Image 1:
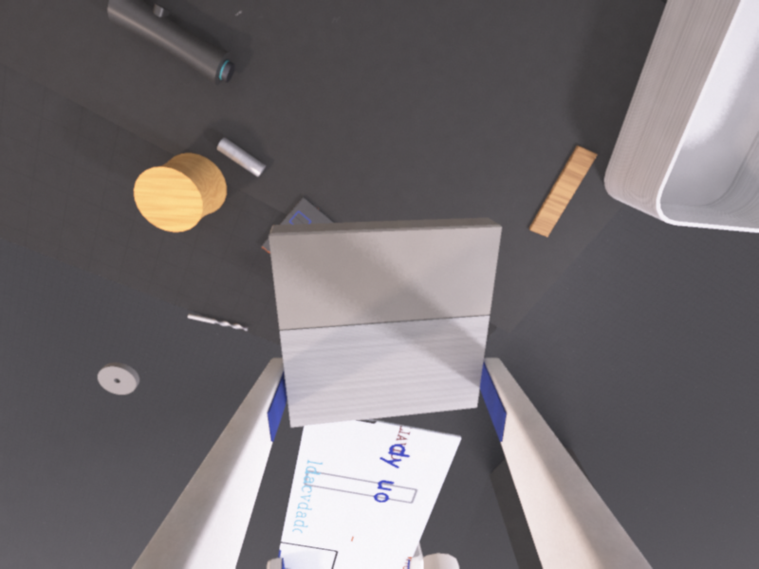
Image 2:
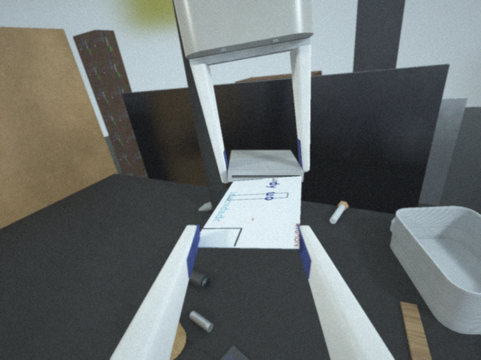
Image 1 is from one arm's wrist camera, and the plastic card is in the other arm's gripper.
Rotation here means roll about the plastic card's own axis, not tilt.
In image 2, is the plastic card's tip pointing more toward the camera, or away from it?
Away
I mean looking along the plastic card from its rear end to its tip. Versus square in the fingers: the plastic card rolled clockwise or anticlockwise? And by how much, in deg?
10° anticlockwise
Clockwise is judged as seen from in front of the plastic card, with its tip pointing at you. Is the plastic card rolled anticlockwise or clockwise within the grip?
Clockwise
